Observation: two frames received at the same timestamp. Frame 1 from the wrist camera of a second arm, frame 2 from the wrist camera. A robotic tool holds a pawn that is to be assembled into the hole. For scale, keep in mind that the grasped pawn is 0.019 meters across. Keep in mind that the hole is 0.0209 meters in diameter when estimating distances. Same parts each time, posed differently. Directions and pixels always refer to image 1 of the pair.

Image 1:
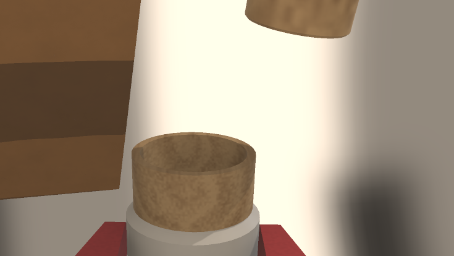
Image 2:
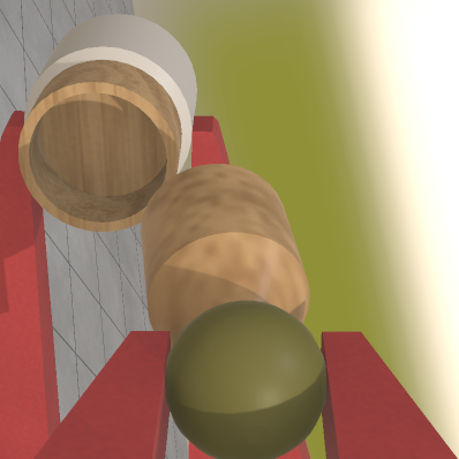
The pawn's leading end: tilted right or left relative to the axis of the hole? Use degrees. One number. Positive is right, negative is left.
-8

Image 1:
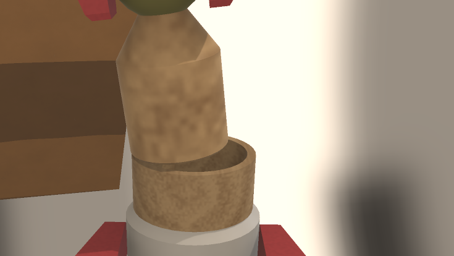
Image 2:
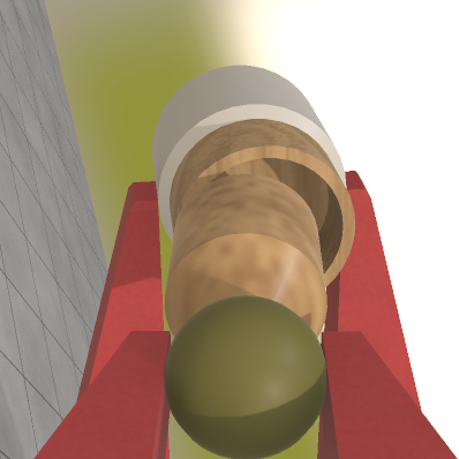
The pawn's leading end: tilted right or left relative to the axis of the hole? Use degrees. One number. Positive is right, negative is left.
7

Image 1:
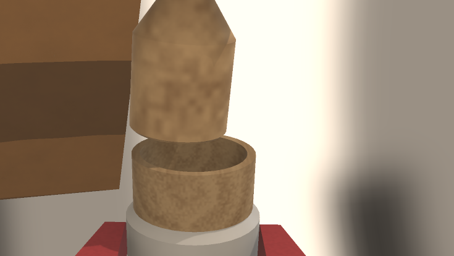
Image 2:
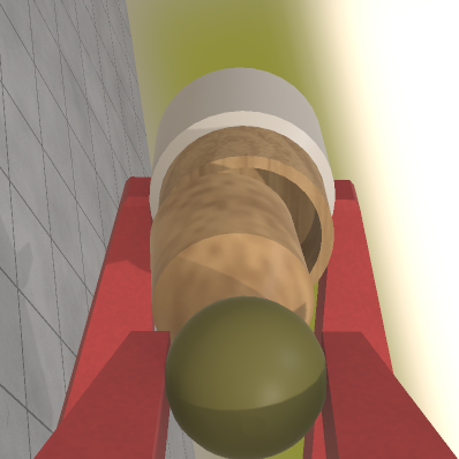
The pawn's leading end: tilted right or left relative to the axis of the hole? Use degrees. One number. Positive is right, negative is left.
-4
